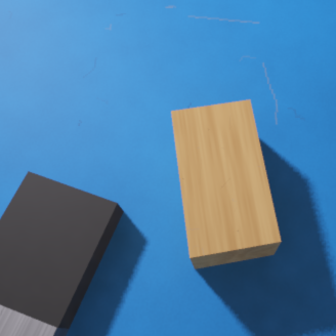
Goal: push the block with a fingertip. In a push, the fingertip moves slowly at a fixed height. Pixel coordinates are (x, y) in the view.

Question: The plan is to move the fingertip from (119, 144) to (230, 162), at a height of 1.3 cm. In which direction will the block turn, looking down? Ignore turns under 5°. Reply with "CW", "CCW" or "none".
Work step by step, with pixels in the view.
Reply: In the view, it goes mostly right.
The center of mass is at (222, 183).
The push's line passes above the center of mass.
Pushing right, above the center of mass, turns it clockwise.
Answer: CW
